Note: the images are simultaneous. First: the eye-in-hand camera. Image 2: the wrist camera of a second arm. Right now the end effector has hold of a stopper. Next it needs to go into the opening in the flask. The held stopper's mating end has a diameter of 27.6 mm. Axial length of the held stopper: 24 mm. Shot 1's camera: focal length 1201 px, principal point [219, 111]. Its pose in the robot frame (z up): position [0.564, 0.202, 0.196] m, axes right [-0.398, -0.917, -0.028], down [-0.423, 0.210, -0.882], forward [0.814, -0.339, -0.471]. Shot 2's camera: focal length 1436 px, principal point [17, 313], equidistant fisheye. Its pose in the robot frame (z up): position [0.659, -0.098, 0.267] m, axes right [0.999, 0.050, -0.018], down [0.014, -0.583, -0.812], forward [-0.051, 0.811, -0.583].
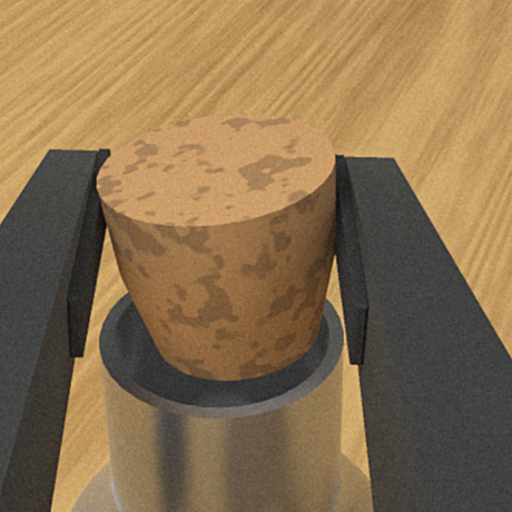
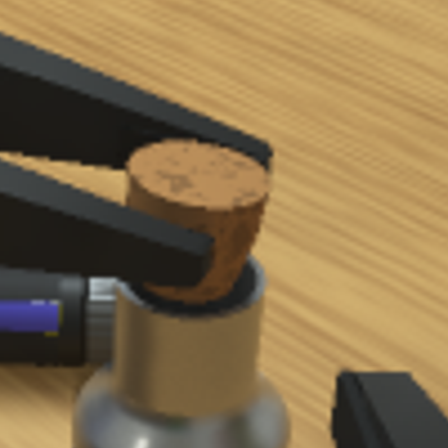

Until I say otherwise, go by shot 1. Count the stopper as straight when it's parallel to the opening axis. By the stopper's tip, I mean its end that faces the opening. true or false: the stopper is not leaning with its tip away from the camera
true
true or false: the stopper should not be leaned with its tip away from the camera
false
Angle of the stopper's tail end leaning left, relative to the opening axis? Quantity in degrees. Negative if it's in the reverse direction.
+5
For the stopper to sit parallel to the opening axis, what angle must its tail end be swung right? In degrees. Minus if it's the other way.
+5
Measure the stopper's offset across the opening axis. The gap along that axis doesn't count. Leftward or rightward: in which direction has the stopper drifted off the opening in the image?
Rightward
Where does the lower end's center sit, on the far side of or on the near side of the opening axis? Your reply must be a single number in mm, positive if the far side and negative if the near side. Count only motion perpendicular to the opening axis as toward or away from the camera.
-1.0
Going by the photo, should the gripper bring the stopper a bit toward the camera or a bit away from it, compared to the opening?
A bit away from the camera, 1.0 mm.
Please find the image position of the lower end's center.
[237, 329]
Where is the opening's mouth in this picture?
[221, 333]
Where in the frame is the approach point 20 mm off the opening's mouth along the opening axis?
[216, 205]
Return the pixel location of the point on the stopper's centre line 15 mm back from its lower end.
[224, 230]
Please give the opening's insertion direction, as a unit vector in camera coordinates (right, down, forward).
[0.03, 0.88, 0.47]
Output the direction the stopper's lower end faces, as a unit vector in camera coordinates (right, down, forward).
[0.12, 0.90, 0.41]
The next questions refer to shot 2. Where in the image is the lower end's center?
[183, 274]
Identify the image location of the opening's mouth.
[191, 275]
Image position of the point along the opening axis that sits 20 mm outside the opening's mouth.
[195, 195]
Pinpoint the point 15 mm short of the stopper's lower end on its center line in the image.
[193, 212]
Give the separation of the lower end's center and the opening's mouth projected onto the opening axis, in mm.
1.3
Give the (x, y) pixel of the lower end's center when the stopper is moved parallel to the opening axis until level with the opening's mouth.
[183, 280]
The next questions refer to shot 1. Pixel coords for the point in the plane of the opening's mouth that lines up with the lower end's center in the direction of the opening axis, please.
[237, 337]
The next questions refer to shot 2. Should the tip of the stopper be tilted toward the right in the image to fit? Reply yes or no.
yes
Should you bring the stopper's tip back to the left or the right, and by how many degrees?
The right, 5°
